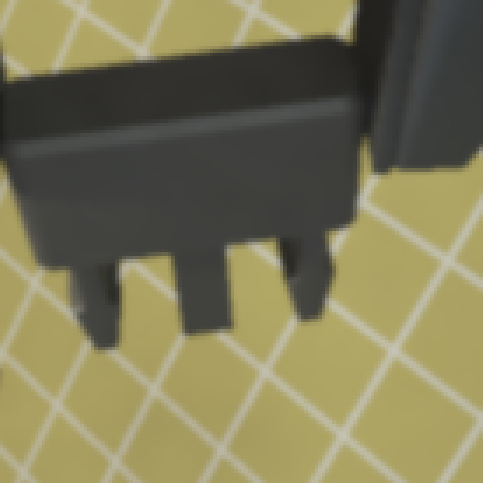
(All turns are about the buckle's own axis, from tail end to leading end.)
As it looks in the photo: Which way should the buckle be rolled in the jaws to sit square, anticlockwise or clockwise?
clockwise
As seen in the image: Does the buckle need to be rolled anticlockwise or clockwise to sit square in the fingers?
clockwise
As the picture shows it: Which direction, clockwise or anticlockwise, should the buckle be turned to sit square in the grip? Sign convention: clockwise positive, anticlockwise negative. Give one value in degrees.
4
